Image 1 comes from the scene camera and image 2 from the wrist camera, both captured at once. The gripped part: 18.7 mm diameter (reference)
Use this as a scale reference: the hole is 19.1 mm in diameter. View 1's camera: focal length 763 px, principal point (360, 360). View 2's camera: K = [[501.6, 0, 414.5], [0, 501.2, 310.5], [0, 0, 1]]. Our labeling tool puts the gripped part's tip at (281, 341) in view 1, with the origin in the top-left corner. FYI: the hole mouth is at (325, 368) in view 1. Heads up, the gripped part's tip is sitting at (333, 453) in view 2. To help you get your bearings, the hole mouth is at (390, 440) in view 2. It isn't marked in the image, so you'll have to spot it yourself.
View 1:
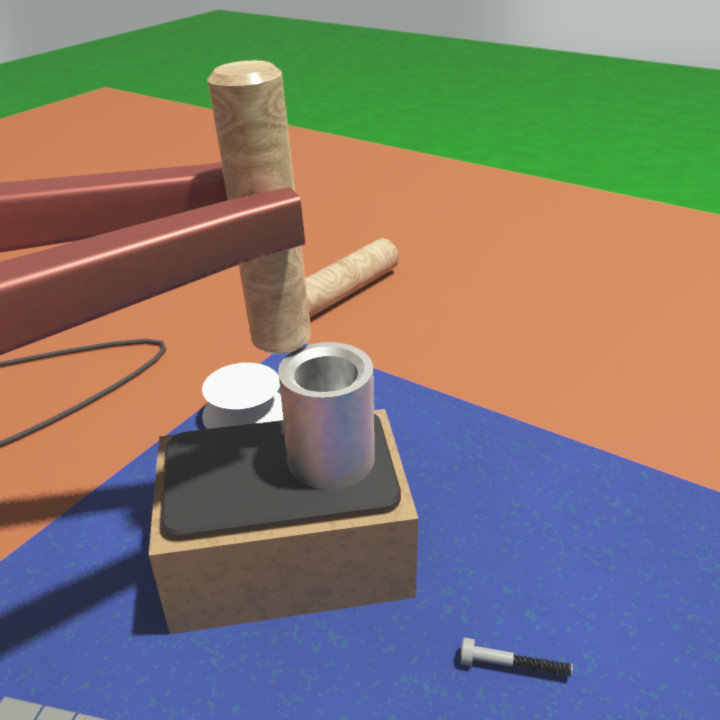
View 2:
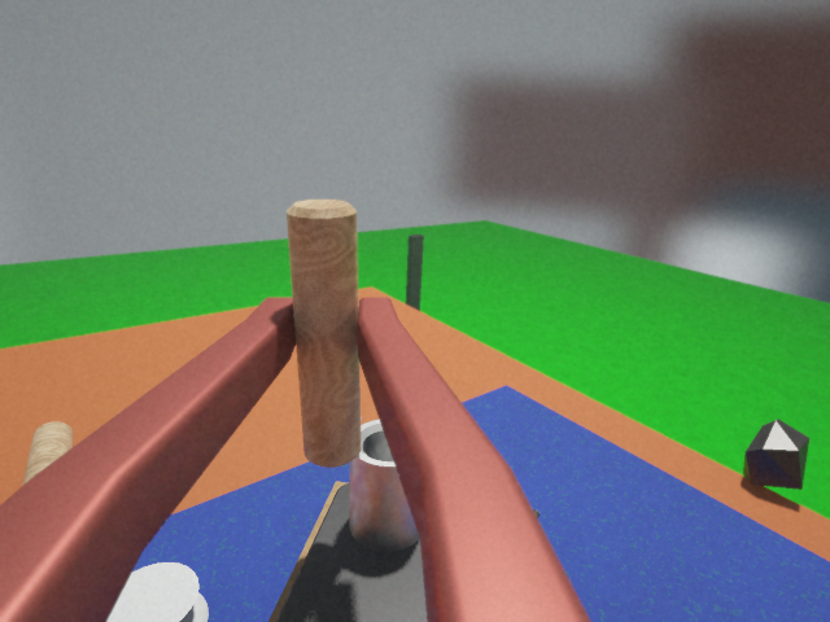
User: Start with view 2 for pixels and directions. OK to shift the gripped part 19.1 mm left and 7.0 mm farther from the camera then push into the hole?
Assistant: Not yet. That move goes the wrong way. Move the gripped part 19.1 mm right and 7.0 mm farther from the camera. Then guide it straight in.
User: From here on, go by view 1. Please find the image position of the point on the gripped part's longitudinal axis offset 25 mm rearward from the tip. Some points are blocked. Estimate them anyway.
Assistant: (271, 269)
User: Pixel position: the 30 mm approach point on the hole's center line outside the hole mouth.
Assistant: (320, 278)
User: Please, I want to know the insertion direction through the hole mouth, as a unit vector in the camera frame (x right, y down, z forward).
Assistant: [0.02, 0.82, 0.57]
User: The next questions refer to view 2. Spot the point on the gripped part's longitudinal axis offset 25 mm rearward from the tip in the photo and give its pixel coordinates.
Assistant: (330, 387)
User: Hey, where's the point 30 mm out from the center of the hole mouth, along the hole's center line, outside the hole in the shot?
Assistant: (392, 362)
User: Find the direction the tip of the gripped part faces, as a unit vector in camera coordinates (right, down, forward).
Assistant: [-0.02, 0.93, 0.37]
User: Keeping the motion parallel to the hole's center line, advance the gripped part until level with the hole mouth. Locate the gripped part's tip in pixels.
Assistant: (333, 454)
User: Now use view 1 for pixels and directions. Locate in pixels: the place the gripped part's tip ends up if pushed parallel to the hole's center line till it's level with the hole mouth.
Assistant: (282, 342)
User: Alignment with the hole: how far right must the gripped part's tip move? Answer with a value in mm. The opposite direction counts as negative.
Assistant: 12.5
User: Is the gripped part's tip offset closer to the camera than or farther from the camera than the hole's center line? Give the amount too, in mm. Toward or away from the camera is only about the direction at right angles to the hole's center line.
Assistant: 16.0 mm farther
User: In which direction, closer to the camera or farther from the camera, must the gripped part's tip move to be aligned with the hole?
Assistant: closer
